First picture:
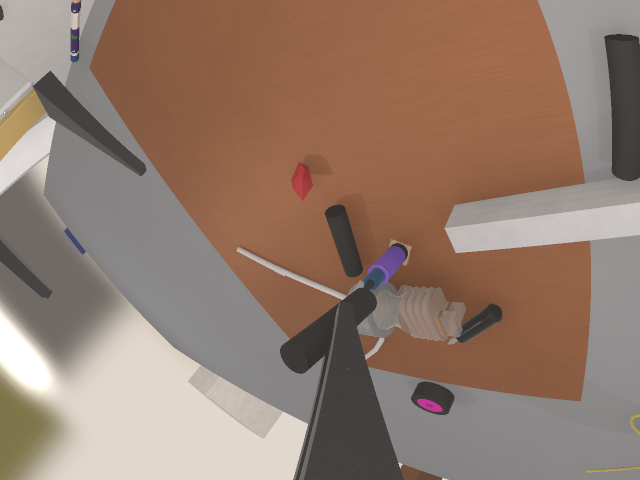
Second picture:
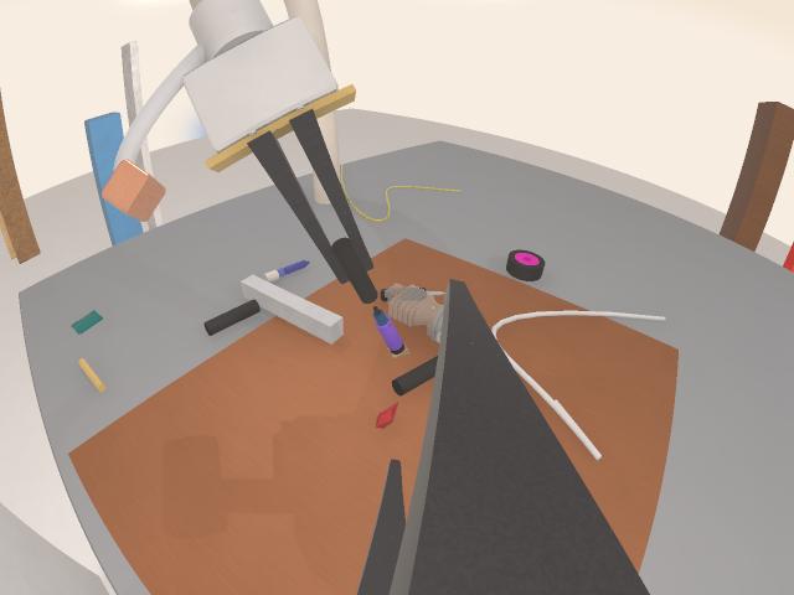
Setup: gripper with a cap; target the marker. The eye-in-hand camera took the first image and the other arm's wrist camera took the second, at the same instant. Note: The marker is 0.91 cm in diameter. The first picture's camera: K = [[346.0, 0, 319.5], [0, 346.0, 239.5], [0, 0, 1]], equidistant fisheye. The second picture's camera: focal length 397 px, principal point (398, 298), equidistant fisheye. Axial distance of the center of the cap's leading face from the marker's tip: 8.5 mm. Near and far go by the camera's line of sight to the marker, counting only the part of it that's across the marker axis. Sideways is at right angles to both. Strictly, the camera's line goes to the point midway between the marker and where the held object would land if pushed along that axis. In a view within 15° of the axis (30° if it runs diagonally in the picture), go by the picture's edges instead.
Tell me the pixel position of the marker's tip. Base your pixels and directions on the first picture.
(365, 288)
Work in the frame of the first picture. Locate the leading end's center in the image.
(364, 300)
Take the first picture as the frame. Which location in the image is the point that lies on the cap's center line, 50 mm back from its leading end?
(298, 354)
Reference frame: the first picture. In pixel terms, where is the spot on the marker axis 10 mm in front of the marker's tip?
(357, 297)
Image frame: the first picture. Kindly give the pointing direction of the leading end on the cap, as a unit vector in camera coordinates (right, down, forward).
[0.58, -0.28, 0.77]
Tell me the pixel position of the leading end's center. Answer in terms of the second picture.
(369, 296)
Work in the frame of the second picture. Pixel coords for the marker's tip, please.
(375, 307)
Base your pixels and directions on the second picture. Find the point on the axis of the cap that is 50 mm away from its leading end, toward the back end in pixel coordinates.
(342, 248)
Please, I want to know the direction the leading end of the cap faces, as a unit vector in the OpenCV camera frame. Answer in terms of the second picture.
[0.29, 0.61, 0.74]
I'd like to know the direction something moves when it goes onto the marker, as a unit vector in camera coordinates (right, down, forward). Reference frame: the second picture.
[0.32, 0.67, 0.67]
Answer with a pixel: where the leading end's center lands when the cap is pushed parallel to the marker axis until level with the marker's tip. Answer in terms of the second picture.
(373, 304)
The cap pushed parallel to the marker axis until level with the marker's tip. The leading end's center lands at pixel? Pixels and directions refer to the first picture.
(371, 292)
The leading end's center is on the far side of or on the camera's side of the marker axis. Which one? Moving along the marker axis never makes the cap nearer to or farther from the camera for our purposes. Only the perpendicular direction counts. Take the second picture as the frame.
far side
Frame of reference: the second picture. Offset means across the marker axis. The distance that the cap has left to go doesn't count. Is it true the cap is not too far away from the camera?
No
